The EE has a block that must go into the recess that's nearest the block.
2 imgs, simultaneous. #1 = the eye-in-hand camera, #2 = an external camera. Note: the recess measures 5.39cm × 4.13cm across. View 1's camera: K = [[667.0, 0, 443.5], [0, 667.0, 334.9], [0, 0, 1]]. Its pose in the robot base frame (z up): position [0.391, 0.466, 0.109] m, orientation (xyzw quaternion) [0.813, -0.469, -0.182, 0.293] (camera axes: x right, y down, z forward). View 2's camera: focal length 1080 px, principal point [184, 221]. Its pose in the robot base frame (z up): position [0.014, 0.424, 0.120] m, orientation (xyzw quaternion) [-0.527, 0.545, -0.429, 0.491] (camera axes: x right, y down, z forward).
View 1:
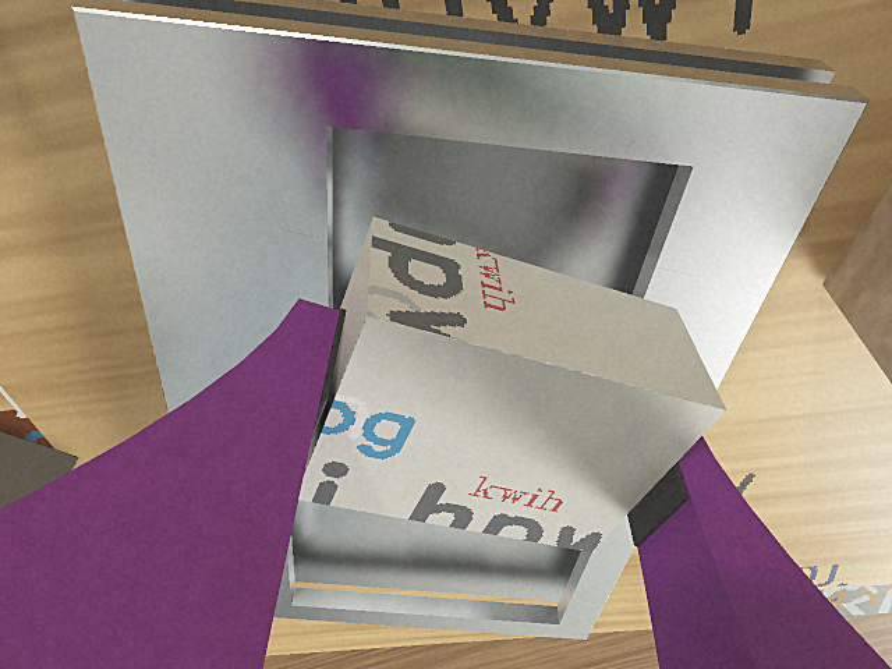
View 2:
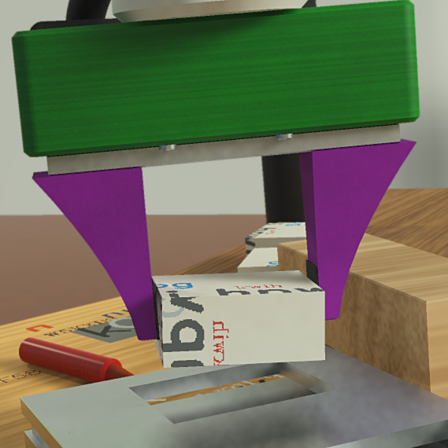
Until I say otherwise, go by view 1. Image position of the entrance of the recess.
[491, 264]

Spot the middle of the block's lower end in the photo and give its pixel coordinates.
[485, 352]

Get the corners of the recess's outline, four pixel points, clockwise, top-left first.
[326, 126], [693, 166], [617, 369], [328, 342]

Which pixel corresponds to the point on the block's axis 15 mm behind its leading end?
[496, 425]

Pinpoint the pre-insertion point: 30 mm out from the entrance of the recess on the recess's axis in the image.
[499, 393]

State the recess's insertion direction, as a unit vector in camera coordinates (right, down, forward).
[0.02, -0.65, 0.76]

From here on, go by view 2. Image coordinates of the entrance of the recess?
[230, 388]

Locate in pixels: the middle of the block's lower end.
[235, 349]

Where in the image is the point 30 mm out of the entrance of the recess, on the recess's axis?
[223, 294]

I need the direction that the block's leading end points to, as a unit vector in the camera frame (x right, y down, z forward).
[0.02, 0.99, 0.13]

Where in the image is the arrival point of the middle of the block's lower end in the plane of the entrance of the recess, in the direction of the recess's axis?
[239, 394]

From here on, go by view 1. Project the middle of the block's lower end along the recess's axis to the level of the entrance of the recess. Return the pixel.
[483, 297]

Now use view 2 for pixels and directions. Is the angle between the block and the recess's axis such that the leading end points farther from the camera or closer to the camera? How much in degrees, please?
1 degree closer

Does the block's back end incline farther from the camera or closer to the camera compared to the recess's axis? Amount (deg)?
1 degree farther

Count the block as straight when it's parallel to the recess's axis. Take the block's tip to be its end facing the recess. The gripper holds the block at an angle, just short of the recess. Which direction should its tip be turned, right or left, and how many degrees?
Right, 4 degrees

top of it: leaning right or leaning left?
right

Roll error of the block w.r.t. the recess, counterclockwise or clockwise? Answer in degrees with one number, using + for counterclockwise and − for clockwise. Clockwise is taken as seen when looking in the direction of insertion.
-15

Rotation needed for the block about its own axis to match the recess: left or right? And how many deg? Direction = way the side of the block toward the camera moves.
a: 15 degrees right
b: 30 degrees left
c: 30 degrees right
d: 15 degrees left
a

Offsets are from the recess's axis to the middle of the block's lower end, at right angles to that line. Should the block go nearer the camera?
No

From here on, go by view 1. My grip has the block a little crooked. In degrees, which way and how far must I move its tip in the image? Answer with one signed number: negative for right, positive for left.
-4°
